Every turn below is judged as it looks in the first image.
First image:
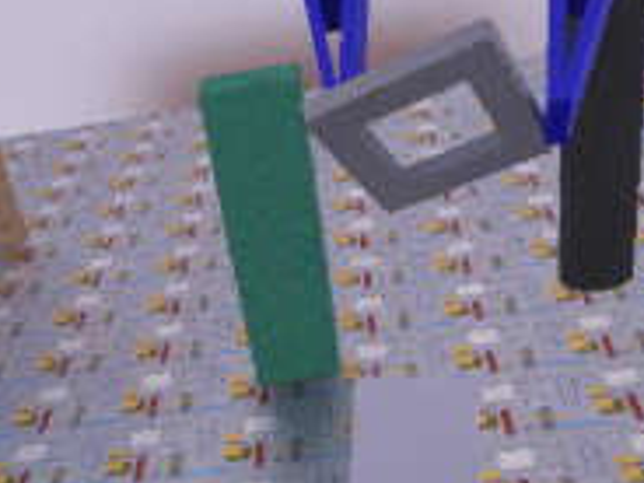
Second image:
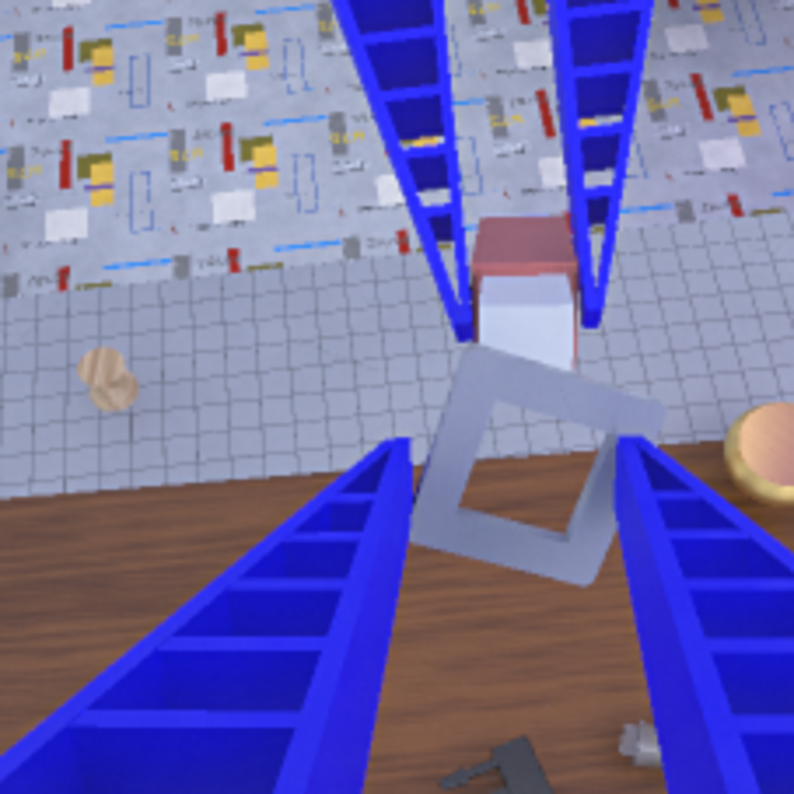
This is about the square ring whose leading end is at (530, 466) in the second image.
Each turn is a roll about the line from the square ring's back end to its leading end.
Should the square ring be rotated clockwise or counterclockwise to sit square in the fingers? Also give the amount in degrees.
Clockwise, 20 deg
